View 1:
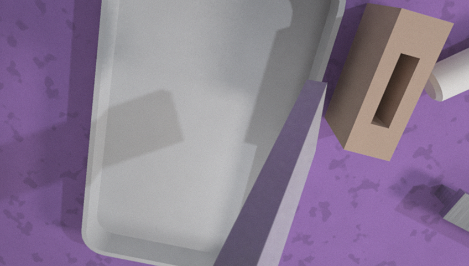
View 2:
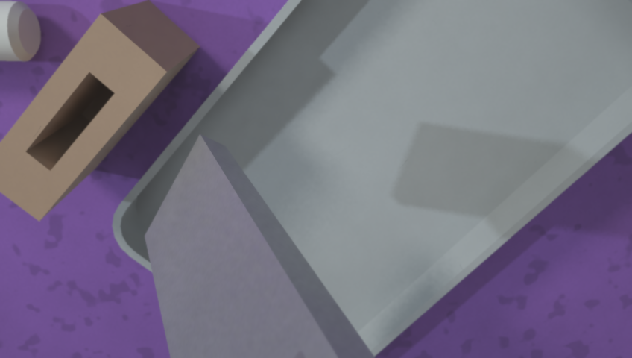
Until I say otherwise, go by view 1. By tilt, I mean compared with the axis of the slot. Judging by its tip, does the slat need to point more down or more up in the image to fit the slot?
down

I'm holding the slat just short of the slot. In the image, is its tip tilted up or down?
Up

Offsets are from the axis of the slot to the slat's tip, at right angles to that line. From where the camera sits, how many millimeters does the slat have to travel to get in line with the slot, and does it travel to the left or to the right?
33.5 mm, to the right

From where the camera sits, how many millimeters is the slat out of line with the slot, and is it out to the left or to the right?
33.5 mm, to the left

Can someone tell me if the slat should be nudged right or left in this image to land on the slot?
It should be nudged right.

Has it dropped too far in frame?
Yes

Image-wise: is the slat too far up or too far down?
Too far down

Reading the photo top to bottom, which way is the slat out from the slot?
Toward the bottom

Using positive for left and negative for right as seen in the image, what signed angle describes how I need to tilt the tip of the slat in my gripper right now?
19.2°

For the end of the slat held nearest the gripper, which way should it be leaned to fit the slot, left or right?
right

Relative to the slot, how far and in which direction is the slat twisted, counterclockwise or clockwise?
It's twisted 11.3° counterclockwise.

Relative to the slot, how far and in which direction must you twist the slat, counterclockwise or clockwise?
Twist it 11.3° clockwise.

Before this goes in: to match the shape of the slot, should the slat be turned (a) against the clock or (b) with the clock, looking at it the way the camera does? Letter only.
b
